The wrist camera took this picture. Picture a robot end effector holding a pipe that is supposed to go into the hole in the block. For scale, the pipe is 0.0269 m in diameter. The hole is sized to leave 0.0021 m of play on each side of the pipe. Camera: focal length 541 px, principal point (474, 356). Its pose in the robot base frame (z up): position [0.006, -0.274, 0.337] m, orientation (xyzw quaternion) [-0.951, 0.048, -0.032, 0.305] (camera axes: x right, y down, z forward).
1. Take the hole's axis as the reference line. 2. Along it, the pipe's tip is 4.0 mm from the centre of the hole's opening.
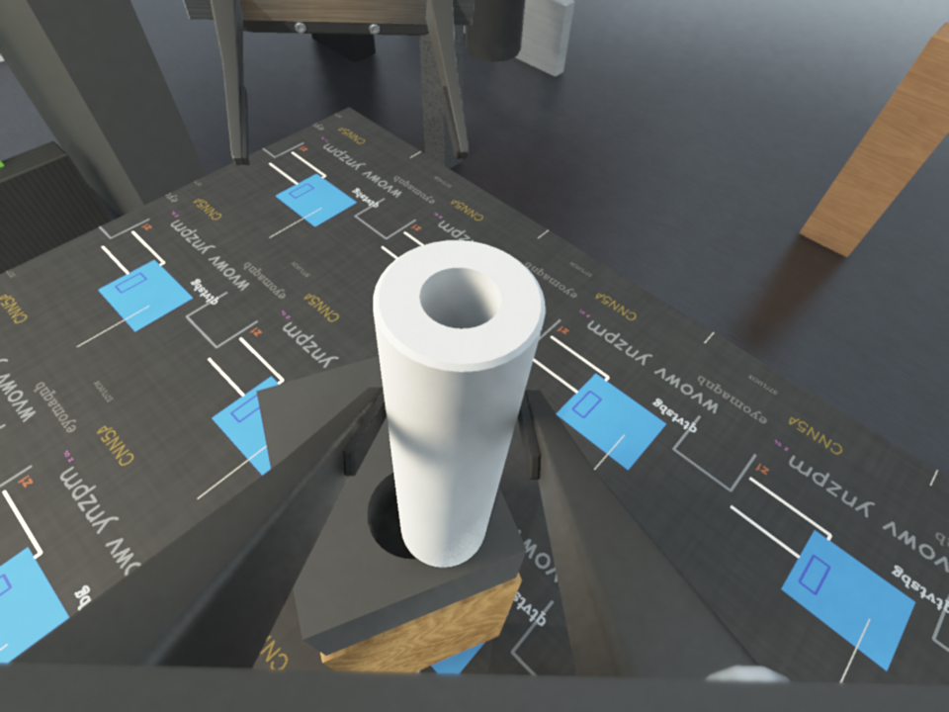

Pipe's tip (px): (443, 523)
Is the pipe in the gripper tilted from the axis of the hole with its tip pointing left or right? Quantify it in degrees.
2 degrees left
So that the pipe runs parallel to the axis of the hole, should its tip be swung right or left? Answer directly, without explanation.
Right
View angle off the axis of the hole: 20 degrees
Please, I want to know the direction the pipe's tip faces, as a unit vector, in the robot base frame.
[-0.04, 0.01, -1.00]
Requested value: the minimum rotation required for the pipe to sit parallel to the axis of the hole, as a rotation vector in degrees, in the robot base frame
[0, -2, 0]
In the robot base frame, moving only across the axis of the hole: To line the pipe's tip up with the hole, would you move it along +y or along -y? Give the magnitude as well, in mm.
6.5 mm +y
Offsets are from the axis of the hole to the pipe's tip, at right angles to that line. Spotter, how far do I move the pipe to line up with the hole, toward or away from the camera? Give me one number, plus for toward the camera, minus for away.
-6.9 mm
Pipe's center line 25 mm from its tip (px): (446, 493)
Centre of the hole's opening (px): (414, 510)
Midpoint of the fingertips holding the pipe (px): (454, 397)
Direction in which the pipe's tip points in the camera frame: [-0.07, 0.58, 0.81]
